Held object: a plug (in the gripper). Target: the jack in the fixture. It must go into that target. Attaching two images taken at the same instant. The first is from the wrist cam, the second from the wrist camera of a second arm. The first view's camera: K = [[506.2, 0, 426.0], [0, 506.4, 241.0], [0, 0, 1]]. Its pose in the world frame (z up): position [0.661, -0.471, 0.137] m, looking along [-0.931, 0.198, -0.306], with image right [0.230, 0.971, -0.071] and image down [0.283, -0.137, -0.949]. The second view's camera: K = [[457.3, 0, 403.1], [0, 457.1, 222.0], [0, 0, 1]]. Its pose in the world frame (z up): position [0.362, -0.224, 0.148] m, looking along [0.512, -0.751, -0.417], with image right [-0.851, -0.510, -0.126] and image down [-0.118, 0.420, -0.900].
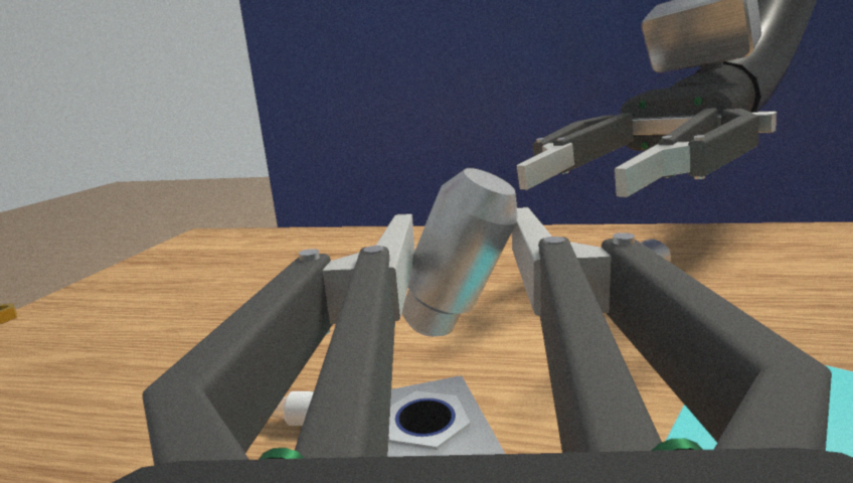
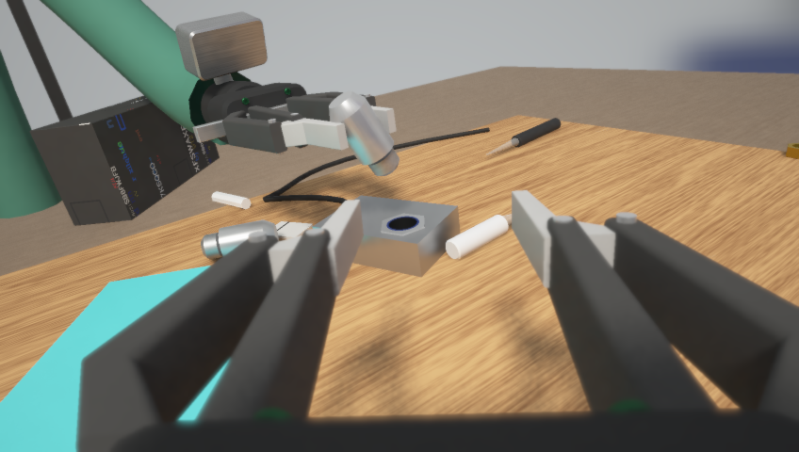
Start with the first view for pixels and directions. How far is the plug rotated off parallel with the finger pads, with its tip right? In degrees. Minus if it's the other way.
-25.1

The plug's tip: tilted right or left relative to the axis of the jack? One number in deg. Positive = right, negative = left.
-24.2

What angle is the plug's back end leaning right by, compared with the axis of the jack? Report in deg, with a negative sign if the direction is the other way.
24.2

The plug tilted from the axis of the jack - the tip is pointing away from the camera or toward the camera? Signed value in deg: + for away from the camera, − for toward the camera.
10.2

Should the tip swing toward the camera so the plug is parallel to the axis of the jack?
Yes

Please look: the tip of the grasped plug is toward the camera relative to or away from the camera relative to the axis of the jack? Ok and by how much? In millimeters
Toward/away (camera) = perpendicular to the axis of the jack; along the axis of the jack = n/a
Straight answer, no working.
Toward, 2.8 mm

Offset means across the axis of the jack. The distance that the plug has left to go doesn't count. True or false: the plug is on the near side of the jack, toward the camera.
True

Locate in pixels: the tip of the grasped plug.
[424, 323]

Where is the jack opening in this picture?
[425, 416]

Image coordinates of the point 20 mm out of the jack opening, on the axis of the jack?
[420, 366]

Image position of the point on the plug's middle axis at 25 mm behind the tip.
[453, 259]

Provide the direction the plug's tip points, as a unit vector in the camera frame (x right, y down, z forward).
[-0.35, 0.84, 0.42]

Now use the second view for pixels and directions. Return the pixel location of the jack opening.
[402, 223]

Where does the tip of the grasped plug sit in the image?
[389, 169]

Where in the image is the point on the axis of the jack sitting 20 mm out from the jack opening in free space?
[398, 194]

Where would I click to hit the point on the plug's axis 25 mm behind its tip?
[366, 137]

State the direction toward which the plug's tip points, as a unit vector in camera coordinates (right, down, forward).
[0.50, 0.68, 0.53]

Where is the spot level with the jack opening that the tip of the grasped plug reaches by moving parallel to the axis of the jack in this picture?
[397, 223]

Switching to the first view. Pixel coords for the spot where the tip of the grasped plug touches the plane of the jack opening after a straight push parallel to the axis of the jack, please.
[432, 420]

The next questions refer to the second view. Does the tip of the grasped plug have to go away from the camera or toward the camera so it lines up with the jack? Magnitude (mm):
Toward, 0.3 mm
